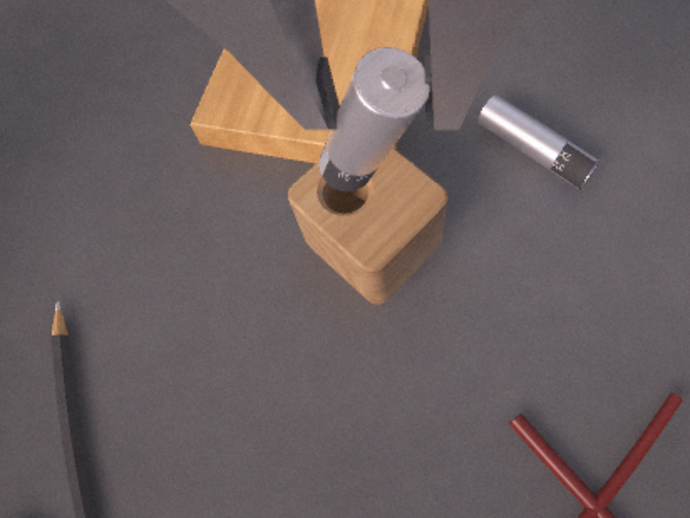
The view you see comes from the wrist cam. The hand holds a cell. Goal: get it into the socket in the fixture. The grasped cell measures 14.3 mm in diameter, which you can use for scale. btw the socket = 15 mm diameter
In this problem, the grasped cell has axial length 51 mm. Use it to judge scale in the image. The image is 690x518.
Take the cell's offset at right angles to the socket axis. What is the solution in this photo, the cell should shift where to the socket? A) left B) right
A
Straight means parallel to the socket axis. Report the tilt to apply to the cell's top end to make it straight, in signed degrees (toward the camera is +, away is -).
-14.3°
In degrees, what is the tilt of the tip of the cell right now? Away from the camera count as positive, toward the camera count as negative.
+14.3°
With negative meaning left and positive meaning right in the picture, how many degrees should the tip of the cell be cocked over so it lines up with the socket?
12.5°
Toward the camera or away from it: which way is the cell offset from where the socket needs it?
Toward
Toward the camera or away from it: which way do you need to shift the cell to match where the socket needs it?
Away
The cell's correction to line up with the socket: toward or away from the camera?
Away
